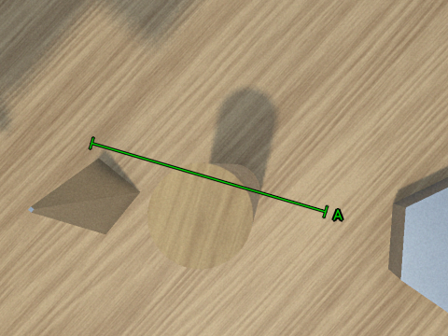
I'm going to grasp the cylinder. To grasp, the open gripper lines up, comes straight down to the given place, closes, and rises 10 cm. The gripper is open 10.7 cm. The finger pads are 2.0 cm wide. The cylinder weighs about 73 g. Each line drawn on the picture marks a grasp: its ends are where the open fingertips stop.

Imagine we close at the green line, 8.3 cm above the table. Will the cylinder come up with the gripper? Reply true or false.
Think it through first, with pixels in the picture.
Open fingertips: [91, 143] and [325, 211]
Way in: clear.
The fingers overlap it by 3.5 cm from their tips.
Width at the pads: 3.7 cm
Once gripped, the pads press on it about 5° from head-on.
Weight: about 73 g
Center of mass: [221, 199], 1.1 cm horizontally from the middle of where it's gripped
The pads can hold that.
Answer: true
